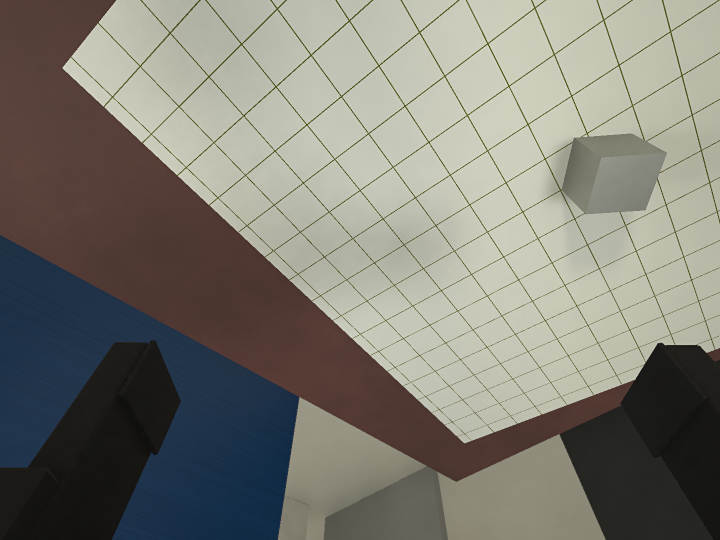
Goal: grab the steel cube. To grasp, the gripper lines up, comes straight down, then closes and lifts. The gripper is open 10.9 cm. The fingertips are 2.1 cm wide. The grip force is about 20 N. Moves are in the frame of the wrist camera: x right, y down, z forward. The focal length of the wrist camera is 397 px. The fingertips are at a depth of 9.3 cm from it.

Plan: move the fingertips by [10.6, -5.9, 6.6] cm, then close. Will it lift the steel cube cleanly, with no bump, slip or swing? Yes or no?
Yes
